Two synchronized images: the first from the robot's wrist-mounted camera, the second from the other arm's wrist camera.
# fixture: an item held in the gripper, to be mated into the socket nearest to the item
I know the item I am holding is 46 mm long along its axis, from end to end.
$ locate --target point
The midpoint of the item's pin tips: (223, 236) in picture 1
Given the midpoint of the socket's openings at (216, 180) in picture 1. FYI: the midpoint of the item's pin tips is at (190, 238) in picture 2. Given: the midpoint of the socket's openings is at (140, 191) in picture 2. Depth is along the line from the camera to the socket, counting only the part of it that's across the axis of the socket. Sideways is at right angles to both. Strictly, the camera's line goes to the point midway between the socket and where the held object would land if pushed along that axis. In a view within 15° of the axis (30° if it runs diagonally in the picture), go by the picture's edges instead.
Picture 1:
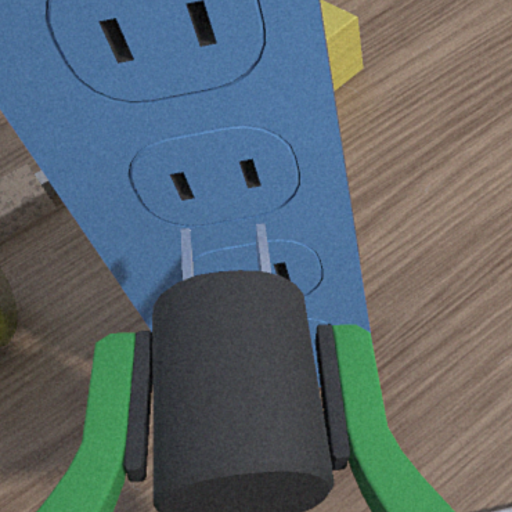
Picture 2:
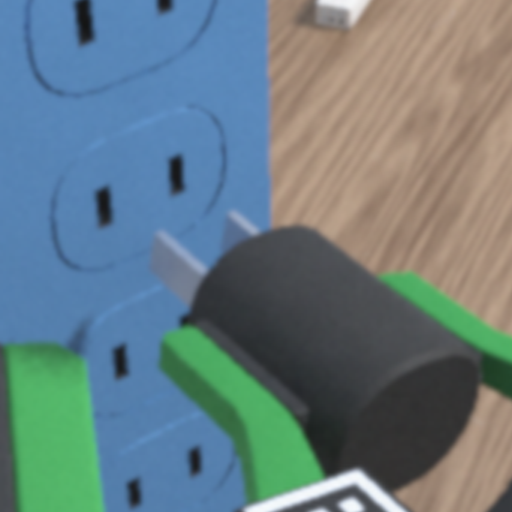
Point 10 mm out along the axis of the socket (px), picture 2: (177, 225)
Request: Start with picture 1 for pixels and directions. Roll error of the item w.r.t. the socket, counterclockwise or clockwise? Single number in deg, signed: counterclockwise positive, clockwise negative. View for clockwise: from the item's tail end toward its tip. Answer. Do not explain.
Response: -12.8
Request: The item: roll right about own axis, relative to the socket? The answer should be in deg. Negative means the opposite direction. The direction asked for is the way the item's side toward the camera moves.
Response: 12.8
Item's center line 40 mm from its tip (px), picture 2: (377, 401)
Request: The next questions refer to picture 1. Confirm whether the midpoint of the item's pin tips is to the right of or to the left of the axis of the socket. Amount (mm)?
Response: Right, 0.9 mm
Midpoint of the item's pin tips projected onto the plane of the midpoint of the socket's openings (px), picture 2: (144, 195)
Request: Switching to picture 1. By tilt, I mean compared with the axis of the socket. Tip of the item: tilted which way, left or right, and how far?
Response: 1.8° to the left
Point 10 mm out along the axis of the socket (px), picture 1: (217, 222)
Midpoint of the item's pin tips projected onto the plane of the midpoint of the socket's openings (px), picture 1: (221, 183)
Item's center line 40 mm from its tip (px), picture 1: (242, 459)
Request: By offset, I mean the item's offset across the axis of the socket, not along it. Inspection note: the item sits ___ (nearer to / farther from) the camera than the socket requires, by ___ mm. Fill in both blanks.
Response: Farther from, 1.0 mm
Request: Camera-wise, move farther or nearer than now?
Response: Nearer
